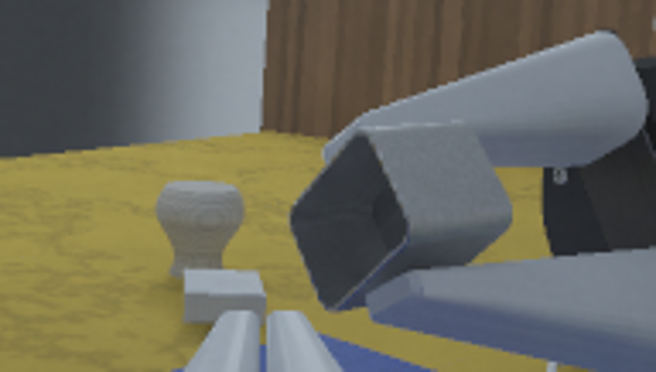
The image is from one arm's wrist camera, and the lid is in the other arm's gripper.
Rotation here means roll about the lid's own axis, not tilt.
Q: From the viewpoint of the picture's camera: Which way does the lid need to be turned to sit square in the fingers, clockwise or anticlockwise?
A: clockwise

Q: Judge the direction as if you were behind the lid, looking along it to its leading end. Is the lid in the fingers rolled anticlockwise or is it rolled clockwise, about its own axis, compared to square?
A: clockwise
